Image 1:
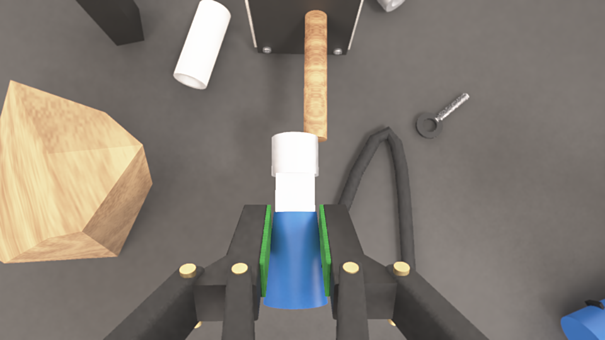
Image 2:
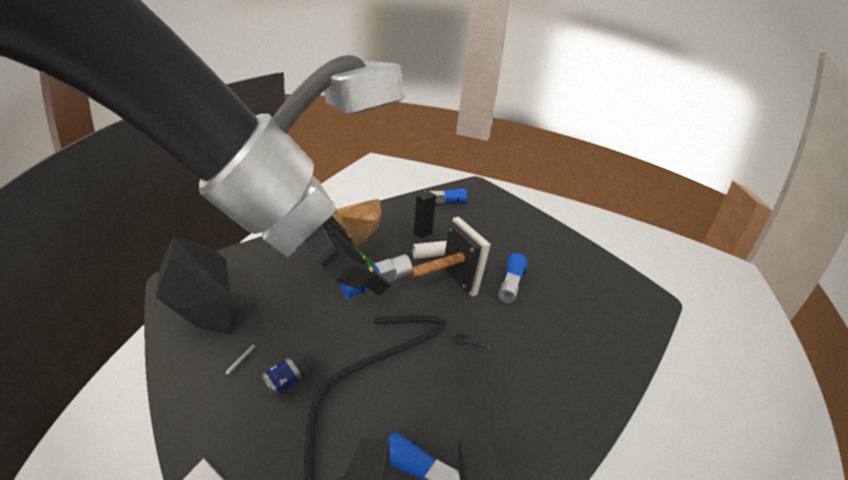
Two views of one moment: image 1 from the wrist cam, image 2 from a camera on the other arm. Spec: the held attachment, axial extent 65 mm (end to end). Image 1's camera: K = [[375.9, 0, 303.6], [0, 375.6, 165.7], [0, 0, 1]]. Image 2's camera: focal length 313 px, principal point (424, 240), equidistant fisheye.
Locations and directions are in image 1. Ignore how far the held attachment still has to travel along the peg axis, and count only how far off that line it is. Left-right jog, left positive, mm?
-8.5 mm
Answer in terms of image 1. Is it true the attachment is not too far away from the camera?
Yes
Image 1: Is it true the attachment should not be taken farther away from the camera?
No
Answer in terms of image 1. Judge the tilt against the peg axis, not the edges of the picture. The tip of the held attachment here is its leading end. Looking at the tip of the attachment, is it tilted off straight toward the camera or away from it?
Toward
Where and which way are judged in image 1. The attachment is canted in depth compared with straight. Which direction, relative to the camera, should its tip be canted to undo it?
Away from the camera
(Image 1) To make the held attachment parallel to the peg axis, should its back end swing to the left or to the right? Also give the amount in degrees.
1° left
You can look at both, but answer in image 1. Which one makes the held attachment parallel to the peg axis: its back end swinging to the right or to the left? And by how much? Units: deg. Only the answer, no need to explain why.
1° left
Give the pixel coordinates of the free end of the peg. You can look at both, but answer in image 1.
(315, 139)
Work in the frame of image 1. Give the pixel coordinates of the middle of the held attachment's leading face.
(295, 137)
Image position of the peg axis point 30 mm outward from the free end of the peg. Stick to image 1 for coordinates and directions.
(314, 209)
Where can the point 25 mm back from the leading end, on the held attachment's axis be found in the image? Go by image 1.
(295, 197)
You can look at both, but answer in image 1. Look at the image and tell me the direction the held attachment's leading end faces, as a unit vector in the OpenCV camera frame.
[-0.01, -0.99, 0.16]
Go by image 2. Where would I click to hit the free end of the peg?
(412, 272)
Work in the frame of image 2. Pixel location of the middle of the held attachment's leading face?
(407, 264)
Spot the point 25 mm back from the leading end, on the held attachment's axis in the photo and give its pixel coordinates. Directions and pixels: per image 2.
(383, 272)
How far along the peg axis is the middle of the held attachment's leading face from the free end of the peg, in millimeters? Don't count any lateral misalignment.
0.5 mm
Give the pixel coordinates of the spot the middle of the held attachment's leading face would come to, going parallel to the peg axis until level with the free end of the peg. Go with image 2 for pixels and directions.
(408, 263)
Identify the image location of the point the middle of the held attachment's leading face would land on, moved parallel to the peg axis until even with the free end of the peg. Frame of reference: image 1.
(295, 136)
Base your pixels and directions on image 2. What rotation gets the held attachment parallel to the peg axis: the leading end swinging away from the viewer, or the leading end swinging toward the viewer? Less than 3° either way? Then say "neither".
neither
